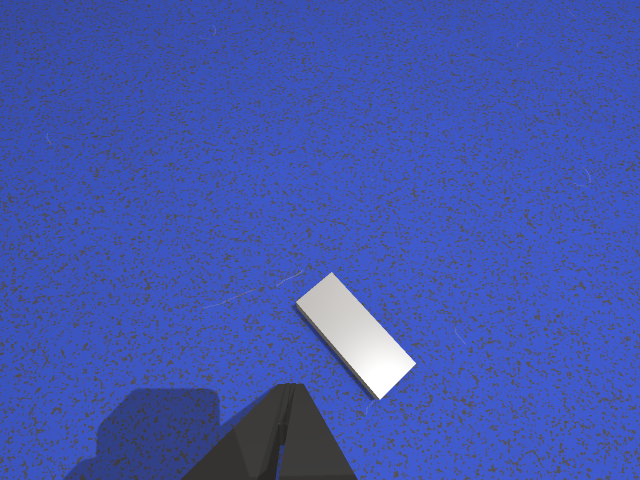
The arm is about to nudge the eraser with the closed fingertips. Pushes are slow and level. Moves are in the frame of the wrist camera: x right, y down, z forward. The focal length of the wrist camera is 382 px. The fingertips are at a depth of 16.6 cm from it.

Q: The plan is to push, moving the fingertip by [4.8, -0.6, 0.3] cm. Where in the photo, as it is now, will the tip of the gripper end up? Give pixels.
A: [399, 375]

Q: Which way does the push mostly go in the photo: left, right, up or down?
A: right

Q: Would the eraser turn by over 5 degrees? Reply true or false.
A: true

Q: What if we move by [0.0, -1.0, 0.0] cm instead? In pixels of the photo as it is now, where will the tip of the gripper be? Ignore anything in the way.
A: [290, 368]
